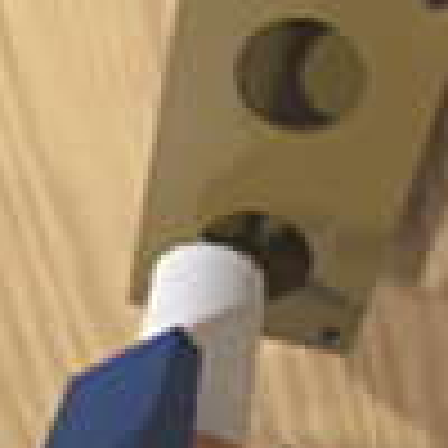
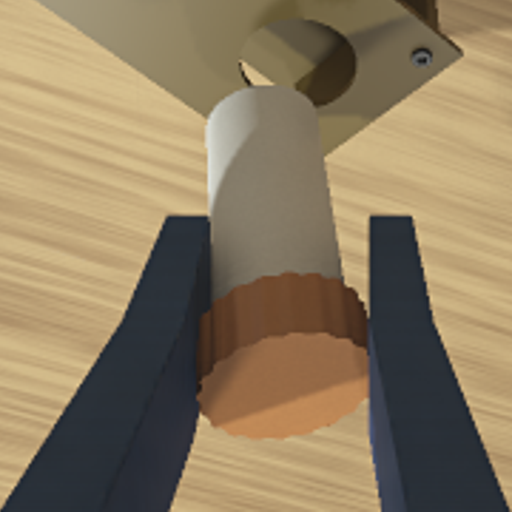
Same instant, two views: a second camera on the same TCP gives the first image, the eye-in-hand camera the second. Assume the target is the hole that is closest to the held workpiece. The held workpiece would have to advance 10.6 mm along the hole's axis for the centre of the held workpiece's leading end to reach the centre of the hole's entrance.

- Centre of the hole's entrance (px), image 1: (254, 257)
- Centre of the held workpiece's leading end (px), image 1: (210, 278)
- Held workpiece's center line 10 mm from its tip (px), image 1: (203, 321)
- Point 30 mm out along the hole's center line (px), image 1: (227, 368)
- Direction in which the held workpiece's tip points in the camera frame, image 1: [0.08, -0.55, 0.83]
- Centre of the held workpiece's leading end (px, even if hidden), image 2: (262, 121)
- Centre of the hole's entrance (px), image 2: (298, 65)
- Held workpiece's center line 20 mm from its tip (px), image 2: (271, 214)
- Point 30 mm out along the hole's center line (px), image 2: (286, 193)
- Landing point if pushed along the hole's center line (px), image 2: (267, 80)
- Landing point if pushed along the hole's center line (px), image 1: (220, 242)

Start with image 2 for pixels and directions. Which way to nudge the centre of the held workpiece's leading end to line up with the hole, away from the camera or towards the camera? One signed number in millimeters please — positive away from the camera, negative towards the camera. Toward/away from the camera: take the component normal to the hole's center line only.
-4.4

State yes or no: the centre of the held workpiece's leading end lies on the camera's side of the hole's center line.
No

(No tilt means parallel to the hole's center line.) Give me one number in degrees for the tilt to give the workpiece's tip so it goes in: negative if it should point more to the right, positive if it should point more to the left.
-10°

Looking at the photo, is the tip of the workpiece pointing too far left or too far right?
It's pointing too far left.

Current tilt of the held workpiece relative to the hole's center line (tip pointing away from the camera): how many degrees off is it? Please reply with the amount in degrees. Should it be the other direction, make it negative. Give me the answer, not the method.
-1

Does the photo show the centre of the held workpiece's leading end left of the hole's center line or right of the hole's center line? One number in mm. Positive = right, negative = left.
-5.5

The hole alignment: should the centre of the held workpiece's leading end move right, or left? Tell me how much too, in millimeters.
5.5 mm right

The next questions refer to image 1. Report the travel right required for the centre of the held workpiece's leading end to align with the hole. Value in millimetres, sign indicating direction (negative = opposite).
+6.8

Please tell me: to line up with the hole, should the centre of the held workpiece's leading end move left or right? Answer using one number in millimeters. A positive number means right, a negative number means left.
+6.8
